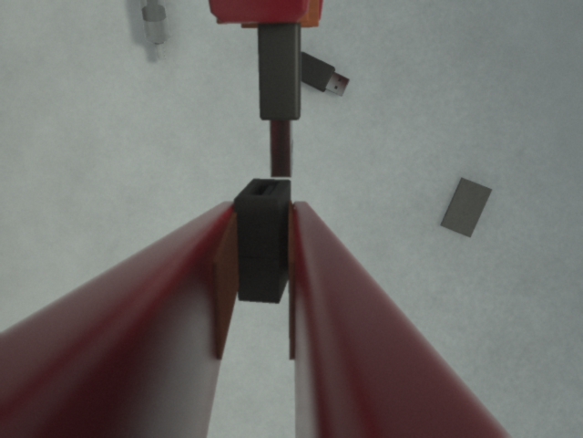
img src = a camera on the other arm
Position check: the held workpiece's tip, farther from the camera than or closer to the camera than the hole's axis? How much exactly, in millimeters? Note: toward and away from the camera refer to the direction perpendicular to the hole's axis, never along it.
0.2 mm closer
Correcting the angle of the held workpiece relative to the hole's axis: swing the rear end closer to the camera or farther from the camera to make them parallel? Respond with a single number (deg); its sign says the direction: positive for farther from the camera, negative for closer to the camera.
0
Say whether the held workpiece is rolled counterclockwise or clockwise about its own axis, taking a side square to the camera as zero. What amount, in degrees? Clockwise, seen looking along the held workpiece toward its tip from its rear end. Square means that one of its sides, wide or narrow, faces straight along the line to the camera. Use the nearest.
3 degrees clockwise
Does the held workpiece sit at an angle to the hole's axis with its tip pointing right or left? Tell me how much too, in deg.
0 degrees
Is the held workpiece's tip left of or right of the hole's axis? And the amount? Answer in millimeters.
4.1 mm right
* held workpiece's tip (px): [282, 171]
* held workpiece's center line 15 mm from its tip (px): [281, 100]
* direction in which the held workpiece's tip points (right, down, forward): [0.01, 0.95, 0.31]
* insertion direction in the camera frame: [0.01, 0.95, 0.31]
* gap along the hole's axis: 3.6 mm
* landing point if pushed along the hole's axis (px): [282, 187]
